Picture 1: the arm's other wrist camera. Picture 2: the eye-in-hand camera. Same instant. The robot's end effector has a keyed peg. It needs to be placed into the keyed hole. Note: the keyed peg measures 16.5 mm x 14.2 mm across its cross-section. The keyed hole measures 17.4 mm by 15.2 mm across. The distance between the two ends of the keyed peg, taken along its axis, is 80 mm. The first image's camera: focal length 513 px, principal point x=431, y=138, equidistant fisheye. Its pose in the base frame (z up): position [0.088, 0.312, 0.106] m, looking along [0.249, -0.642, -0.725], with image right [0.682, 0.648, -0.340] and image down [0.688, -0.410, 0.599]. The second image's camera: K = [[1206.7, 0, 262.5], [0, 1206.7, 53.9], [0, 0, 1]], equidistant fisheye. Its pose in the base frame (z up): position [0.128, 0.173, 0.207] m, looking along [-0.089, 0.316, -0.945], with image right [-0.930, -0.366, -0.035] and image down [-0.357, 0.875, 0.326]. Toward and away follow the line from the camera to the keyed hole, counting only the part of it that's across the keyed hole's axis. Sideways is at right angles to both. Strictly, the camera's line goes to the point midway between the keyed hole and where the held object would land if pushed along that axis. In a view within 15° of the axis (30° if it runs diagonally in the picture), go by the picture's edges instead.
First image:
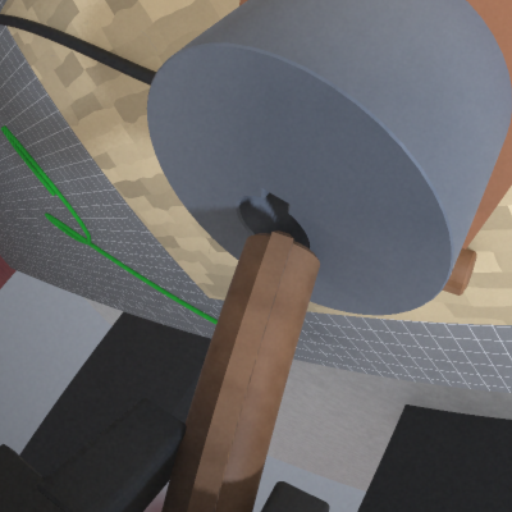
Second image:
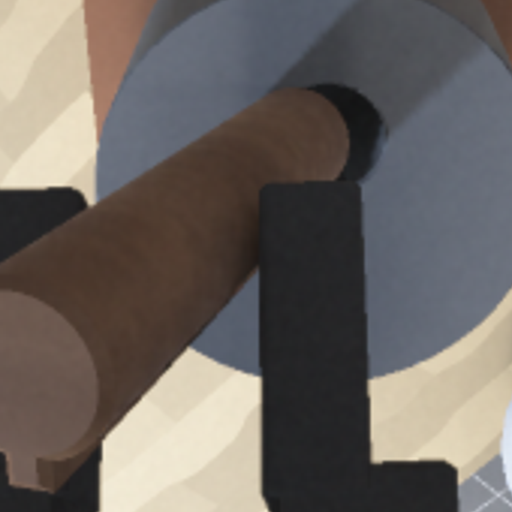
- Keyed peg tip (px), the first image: x=284, y=249
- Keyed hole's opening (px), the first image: x=271, y=228
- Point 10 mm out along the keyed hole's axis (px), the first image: x=242, y=268
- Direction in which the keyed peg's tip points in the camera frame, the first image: [0.18, -0.80, 0.57]
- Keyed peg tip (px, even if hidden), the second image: x=296, y=140
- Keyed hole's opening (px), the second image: x=327, y=139
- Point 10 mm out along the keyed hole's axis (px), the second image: x=328, y=170
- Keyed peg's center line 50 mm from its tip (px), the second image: x=164, y=252
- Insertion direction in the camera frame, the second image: [0.04, -0.33, 0.94]
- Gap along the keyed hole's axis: 2.0 mm
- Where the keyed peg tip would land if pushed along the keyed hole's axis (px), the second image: x=296, y=134
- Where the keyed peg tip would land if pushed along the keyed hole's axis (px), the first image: x=289, y=241

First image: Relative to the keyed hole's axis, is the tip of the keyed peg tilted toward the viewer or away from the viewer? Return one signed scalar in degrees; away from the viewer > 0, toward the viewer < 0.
-8.0

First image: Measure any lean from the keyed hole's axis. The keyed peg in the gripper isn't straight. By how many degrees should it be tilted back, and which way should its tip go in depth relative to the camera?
8.0°, tip away from the camera

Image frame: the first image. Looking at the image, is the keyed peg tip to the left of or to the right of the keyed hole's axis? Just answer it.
Right

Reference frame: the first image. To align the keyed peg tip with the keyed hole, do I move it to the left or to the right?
Left

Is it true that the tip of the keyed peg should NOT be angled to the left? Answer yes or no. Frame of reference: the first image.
yes

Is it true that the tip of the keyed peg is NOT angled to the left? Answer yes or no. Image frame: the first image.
no
